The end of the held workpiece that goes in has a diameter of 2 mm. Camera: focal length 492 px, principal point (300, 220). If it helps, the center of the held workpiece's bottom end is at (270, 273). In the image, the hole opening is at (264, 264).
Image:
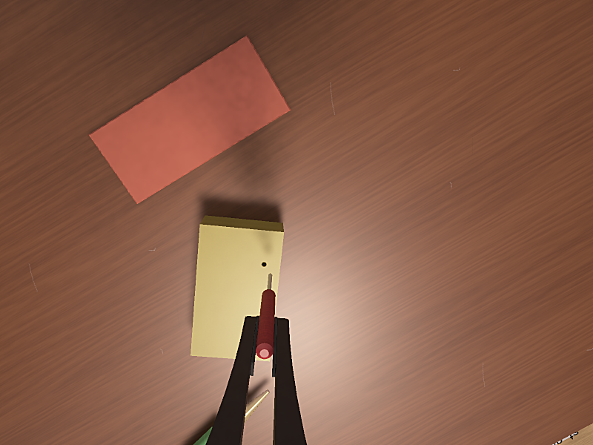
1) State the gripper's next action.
Shift the held workpiece 3 mm left and 1 mm closer to the camera. Then guide it straight in.
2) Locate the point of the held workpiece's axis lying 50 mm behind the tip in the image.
(267, 317)
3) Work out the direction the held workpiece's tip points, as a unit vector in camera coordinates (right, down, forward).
[-0.03, -0.24, 0.97]
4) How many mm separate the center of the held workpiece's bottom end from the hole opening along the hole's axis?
12 mm
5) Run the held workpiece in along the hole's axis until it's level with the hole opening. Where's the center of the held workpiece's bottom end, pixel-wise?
(270, 265)
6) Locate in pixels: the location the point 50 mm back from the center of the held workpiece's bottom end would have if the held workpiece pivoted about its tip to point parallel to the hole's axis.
(270, 315)
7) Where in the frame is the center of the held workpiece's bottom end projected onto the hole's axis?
(263, 271)
